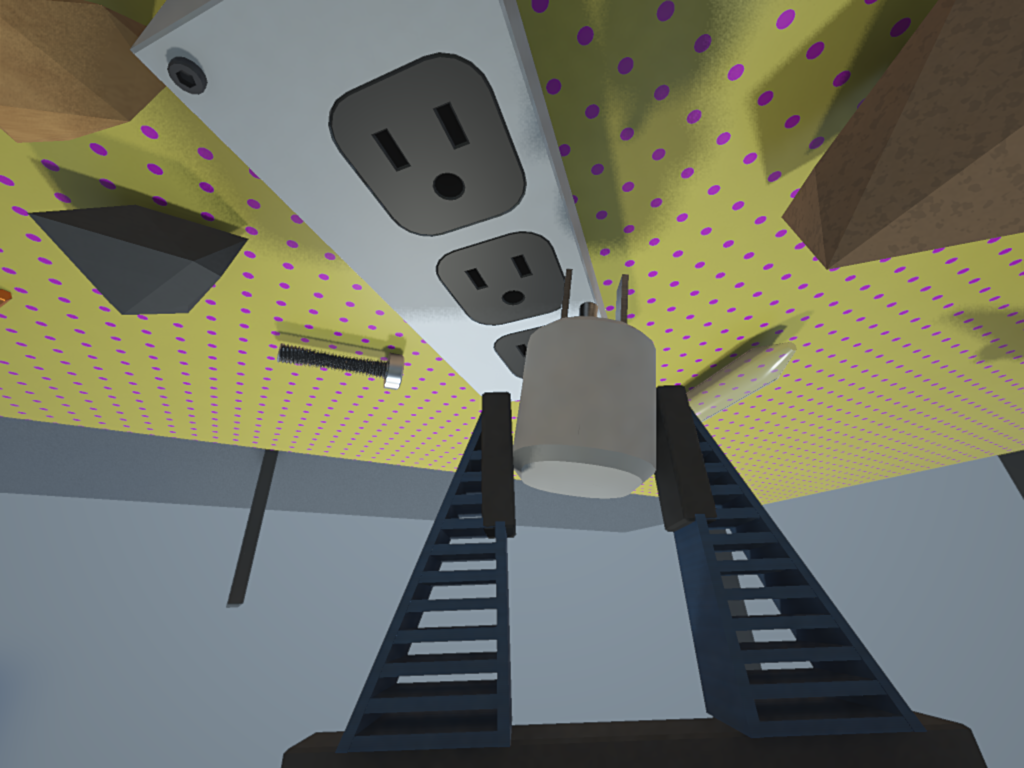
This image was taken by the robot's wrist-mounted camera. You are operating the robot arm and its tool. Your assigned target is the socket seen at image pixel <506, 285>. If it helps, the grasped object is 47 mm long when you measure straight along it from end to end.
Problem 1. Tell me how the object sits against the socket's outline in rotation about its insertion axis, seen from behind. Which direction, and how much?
Clockwise, 19.0 degrees
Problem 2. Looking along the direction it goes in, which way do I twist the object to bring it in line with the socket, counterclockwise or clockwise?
Twist it 19.0° counterclockwise.
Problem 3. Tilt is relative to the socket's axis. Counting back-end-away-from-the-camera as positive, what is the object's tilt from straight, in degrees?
2.0 degrees
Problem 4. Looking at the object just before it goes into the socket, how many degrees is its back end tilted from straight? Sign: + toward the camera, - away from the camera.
-2.0°
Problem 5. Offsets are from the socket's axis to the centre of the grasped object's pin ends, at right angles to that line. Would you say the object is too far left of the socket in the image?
No
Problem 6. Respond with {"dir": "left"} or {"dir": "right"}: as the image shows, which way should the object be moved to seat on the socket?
{"dir": "left"}
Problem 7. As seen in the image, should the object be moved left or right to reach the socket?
Left
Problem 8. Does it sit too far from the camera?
No.
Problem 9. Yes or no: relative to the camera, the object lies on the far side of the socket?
No
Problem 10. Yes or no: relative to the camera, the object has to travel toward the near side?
No
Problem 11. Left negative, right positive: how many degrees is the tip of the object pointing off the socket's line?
10.5°
